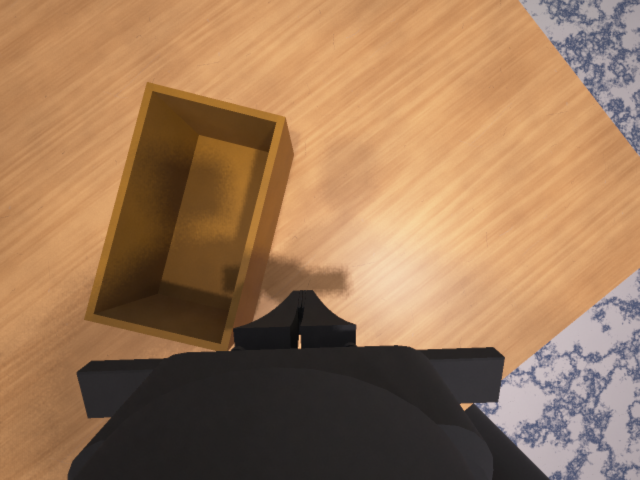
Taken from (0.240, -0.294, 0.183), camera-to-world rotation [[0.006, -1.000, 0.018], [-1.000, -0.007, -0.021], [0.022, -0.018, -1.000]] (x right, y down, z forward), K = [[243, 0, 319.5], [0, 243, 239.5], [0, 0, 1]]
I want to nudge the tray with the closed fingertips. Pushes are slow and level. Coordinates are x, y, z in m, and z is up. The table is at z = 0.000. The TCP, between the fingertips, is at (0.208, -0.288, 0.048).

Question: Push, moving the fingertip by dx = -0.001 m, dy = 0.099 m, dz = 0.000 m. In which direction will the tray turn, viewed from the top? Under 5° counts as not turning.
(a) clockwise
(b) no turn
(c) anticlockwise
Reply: a

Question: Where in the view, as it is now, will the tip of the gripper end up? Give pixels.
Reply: (121, 304)

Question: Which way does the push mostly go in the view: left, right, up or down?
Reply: left

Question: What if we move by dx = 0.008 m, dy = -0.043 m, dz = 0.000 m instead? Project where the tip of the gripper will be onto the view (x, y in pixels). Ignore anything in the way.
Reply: (381, 287)

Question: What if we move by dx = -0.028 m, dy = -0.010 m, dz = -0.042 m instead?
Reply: (319, 326)

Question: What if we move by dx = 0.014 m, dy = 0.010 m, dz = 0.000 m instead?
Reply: (284, 277)

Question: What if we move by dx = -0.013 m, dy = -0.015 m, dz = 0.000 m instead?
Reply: (330, 325)
